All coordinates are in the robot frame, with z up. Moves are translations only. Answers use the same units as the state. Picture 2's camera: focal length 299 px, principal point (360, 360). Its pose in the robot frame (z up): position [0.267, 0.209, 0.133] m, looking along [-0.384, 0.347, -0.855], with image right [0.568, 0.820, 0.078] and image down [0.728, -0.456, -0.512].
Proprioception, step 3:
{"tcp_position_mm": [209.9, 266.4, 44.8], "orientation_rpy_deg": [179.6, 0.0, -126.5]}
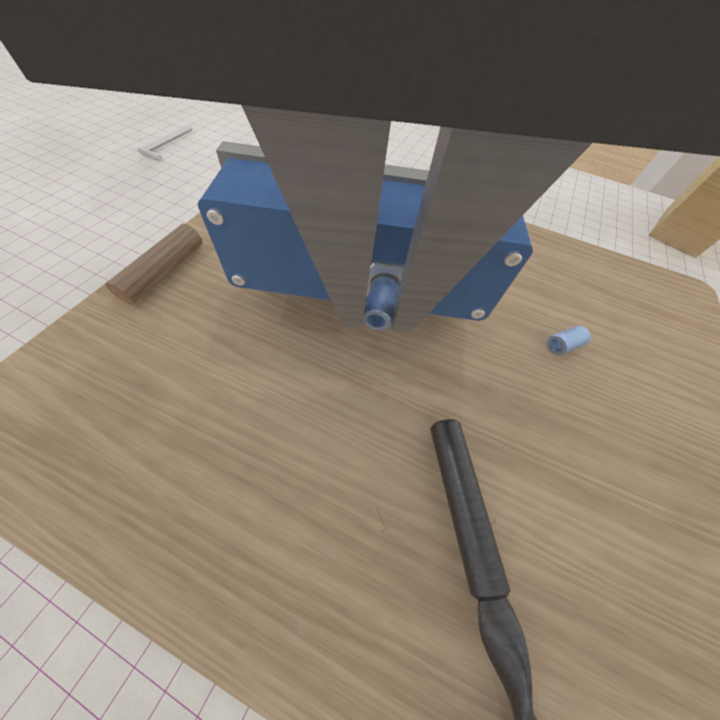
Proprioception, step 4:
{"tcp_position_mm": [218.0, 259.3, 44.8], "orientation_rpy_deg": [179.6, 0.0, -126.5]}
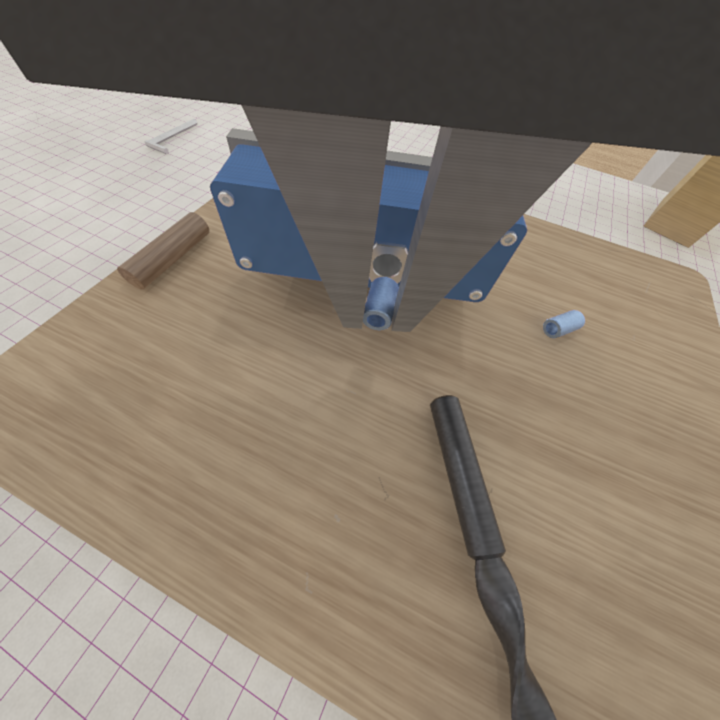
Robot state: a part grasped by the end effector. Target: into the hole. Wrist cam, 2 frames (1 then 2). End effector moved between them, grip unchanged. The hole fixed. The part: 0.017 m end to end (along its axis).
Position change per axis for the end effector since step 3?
[8.1, -7.1, 0.0]
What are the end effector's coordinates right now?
[218.0, 259.3, 44.8]
